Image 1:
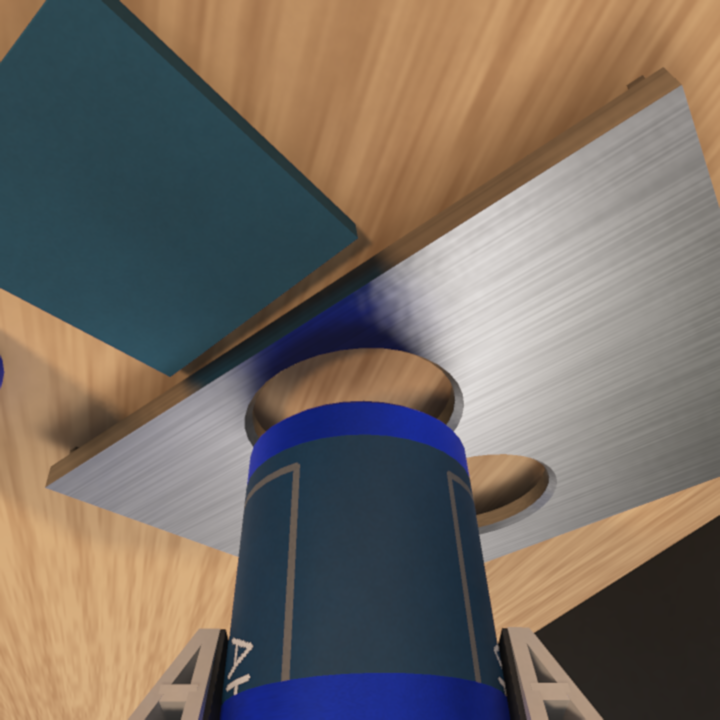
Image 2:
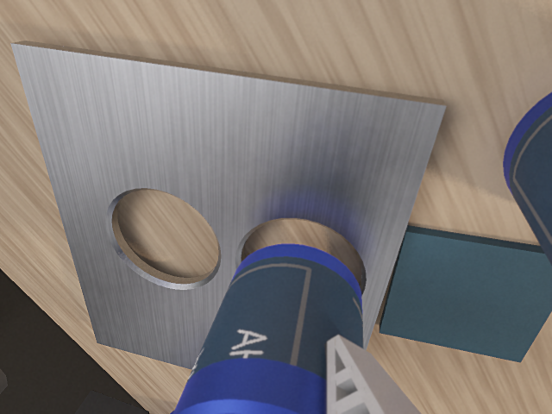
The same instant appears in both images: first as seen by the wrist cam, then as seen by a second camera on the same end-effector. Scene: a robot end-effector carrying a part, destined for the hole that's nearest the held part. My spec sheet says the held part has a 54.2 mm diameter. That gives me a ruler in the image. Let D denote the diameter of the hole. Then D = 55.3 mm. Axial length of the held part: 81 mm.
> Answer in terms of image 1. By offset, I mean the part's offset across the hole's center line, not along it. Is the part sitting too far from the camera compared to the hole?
No
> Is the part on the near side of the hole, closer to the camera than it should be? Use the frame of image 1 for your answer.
Yes
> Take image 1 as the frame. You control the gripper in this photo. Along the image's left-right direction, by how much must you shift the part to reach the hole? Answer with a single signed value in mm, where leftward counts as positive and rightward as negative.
-0.6 mm
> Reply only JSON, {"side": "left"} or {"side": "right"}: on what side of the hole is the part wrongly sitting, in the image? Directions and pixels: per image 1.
{"side": "left"}
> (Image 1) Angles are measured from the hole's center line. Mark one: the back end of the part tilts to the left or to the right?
left
